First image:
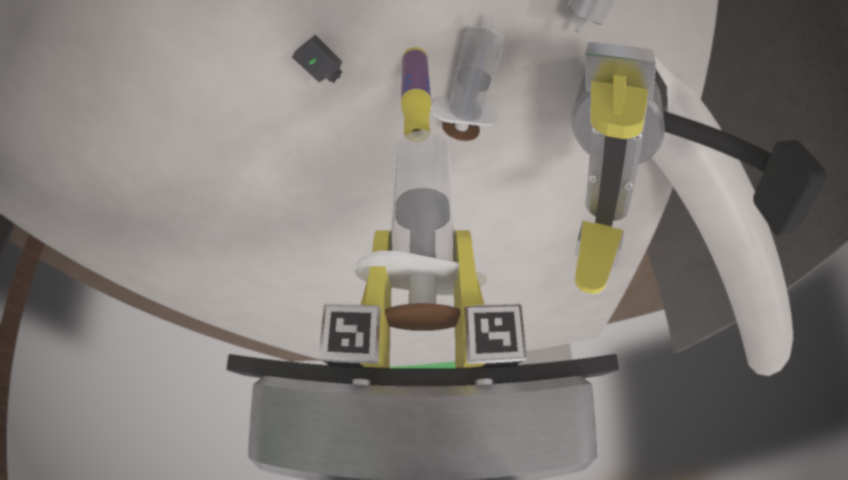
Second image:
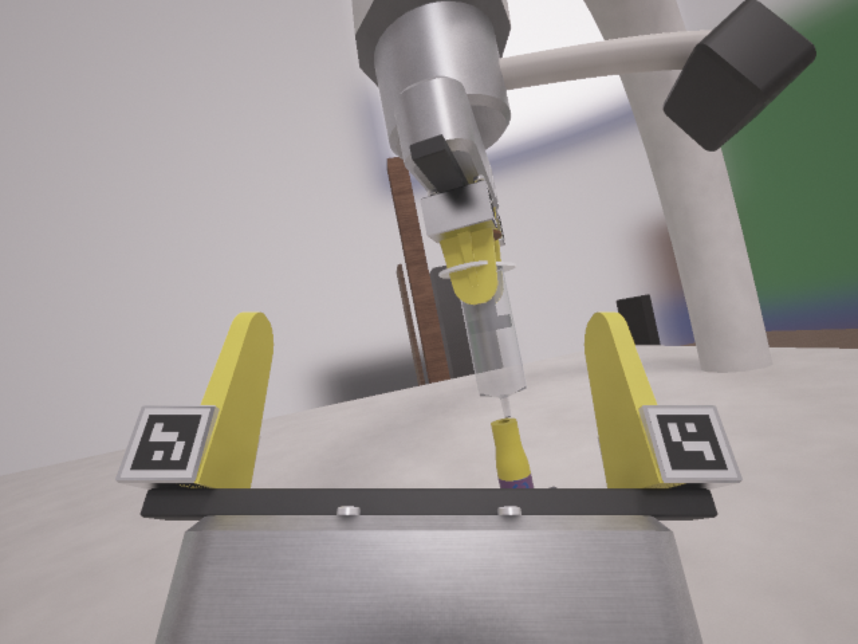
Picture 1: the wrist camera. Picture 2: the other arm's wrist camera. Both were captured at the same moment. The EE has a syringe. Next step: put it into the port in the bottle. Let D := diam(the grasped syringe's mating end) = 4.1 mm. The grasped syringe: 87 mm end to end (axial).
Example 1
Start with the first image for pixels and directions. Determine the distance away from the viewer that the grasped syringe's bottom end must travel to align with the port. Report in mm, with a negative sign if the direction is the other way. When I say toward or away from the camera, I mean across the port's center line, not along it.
2.8
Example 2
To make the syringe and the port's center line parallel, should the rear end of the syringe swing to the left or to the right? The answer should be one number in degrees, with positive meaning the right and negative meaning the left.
2
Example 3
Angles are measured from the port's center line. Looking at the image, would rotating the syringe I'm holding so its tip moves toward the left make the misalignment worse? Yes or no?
No
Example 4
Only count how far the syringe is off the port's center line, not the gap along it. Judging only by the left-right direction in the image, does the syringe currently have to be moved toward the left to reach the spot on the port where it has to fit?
Yes
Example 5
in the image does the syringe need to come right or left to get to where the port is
left
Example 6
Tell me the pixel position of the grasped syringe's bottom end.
[422, 131]
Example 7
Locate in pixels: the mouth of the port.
[417, 132]
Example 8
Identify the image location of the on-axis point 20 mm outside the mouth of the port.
[417, 163]
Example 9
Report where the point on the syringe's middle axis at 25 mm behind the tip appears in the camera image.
[422, 171]
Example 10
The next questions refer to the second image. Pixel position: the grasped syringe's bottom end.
[508, 417]
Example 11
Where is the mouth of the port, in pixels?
[503, 421]
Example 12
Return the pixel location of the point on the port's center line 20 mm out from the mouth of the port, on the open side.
[495, 380]
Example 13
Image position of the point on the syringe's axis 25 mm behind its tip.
[497, 365]
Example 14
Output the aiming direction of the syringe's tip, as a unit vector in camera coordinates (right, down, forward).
[0.19, 0.98, -0.06]
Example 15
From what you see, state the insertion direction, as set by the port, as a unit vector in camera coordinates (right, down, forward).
[0.19, 0.98, -0.03]
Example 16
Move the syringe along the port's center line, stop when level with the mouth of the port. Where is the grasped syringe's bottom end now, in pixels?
[509, 422]
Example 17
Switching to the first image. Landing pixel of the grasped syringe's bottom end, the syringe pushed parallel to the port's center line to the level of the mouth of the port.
[422, 128]
